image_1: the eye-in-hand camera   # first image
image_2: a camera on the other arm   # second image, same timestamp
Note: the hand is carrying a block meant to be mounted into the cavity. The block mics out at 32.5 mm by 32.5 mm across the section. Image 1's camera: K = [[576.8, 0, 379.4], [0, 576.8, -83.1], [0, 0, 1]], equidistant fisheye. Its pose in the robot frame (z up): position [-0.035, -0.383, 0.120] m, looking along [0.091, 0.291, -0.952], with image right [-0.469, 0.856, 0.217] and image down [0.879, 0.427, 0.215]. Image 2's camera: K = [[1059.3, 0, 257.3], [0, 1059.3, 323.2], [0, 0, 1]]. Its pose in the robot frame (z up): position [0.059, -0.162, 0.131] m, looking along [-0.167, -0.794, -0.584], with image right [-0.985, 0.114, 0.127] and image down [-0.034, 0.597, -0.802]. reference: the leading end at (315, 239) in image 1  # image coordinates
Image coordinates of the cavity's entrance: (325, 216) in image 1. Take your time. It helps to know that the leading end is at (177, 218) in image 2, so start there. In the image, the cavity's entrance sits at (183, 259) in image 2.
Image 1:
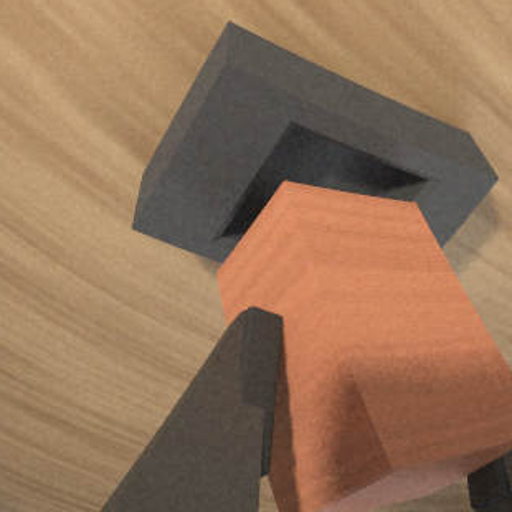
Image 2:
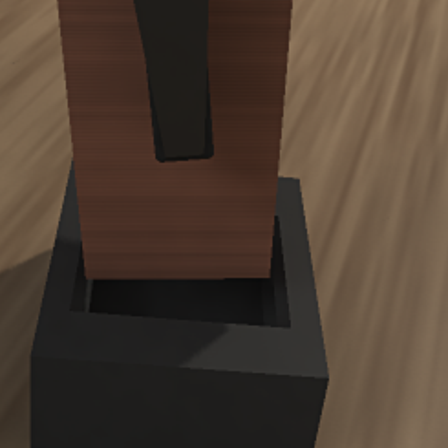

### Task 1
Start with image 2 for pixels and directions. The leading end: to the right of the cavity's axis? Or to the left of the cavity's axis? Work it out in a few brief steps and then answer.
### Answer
Leading end at (177, 218), cavity at (183, 259)
Gap along the axis ≈ 7.2 mm
Pushed straight in, it lands at (174, 250)
Its miss has a component of 9.7 px to the left
Scale that way ≈ 5.24 px/mm
Offset = 9.7 / 5.24 = 1.9 mm
Answer: Left

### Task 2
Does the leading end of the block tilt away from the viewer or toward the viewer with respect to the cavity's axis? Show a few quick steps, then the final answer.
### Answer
If it were straight, the block would be seen about 59° from end-on
It's seen about 47° from end-on
Its back end leans 59 - 47 = 12° toward the viewer, so its leading end points away from the viewer
Answer: Away

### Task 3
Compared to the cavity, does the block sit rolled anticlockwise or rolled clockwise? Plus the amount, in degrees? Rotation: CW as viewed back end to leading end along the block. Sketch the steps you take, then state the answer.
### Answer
Across its leading end, its midline runs from (94, 218) to (260, 218)
Matched to the cavity, that would run from (94, 216) to (260, 220)
So it's rolled about 2° anticlockwise
Answer: 2° anticlockwise

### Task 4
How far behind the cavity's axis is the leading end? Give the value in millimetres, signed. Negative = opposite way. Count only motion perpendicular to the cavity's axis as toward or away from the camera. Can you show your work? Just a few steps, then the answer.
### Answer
Image 2: leading end at (177, 218), cavity at (183, 259)
Image 1: leading end at (315, 239), cavity at (325, 216)
Let g be the gap along the axis, d the offset away from image 2's camera, and s the offset to the right in image 2
s ≈ -1.8 mm
In image 2 it looks 7.5 mm out along the axis: 0.84 g + 0.54 d = 7.5
In image 1 it looks 4.5 mm out along the axis: 0.68 g - 0.48 d - 0.56 s = 4.5
Solving: g = 7.1 mm, d = 2.8 mm
Answer: 2.8

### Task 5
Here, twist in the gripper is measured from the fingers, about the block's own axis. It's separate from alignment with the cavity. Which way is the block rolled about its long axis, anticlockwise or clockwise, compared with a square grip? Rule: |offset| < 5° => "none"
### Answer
none

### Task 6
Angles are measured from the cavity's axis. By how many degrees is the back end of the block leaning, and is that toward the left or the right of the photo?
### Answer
4°, toward the left.

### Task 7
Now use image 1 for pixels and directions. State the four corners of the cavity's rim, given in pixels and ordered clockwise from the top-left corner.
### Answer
(294, 132), (431, 184), (351, 281), (221, 241)

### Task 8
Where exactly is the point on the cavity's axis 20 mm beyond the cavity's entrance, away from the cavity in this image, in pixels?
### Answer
(340, 280)

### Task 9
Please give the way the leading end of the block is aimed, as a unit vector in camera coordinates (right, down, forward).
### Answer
[-0.34, -0.38, 0.86]

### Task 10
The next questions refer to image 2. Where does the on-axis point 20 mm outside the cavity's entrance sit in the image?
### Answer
(192, 166)

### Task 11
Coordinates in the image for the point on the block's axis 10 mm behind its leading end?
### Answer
(177, 178)

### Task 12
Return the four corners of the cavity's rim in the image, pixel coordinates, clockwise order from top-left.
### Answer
(98, 205), (269, 220), (279, 320), (82, 305)

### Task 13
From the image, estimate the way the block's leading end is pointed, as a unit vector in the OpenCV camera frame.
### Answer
[-0.05, 0.66, 0.75]

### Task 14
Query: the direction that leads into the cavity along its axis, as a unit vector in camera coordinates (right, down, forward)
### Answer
[-0.13, 0.80, 0.58]

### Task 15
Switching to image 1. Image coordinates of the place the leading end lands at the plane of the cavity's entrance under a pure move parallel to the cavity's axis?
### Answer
(310, 217)

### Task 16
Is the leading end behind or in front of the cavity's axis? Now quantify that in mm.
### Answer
0.4 mm in front

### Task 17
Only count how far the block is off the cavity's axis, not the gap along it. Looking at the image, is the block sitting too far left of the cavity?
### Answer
Yes

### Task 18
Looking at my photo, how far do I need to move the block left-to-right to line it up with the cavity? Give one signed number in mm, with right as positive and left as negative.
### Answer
+3.3 mm
